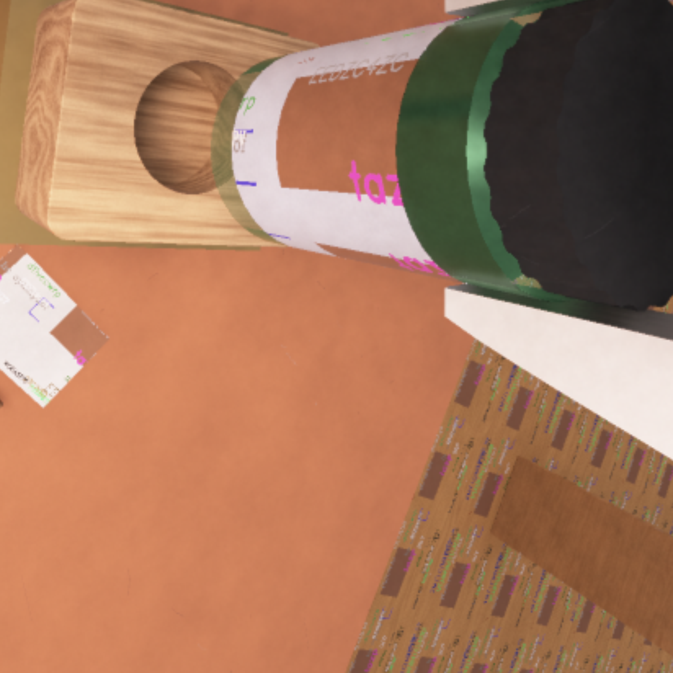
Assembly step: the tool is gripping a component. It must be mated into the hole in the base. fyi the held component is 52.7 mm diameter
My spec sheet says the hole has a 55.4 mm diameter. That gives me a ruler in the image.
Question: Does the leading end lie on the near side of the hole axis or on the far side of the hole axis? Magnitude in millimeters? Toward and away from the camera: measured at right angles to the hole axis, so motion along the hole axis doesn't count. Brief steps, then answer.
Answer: Leading end at [289, 150], hole at [196, 127]
Gap along the axis ≈ 91.9 mm
Pushed straight in, it lands at [154, 131]
Its miss has a component of 41.1 px to the near side
Scale that way ≈ 2.22 px/mm
Offset = 41.1 / 2.22 = 18.5 mm
So: 18.5 mm to the near side

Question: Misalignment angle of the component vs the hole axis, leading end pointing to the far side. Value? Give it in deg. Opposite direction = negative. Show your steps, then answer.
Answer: Leading end at [289, 150]
50 mm back along its center line: [422, 150]
If it were straight, that would be at [422, 168]
The difference has a component of 2.2 px to the near side
At about 3.23 px/mm, that's 2.2 / 3.23 = 0.7 mm
Its back end leans asin(0.7 / 50) = 1° that way, so its leading end points to the far side
So: +1

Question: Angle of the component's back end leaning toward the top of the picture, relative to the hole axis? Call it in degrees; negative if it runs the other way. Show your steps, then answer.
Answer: Leading end at [289, 150]
50 mm back along its center line: [422, 150]
If it were straight, that would be at [422, 168]
The difference has a component of 18.0 px toward the top of the picture
At about 4.59 px/mm, that's 18.0 / 4.59 = 3.9 mm
Its back end leans asin(3.9 / 50) = 4° that way, so its leading end points toward the bottom of the picture
So: +4

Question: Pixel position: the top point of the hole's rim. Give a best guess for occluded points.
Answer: [204, 61]

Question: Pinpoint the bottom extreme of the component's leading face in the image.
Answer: [282, 236]

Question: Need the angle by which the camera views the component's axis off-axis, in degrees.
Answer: 35

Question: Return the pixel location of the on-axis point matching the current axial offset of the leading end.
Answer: [340, 143]
